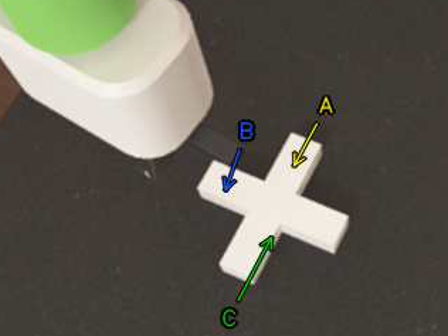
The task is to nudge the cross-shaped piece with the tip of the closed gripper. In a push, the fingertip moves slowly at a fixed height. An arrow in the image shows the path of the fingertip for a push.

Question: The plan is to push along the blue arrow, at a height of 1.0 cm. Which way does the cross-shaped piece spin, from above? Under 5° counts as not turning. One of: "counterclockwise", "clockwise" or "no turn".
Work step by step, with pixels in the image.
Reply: The push goes from [239, 149] to [225, 189].
In the image, it goes mostly down.
The center of mass is at [273, 206].
The push's line passes left of the center of mass.
Pushing down, left of the center of mass, turns it counterclockwise.
Answer: counterclockwise
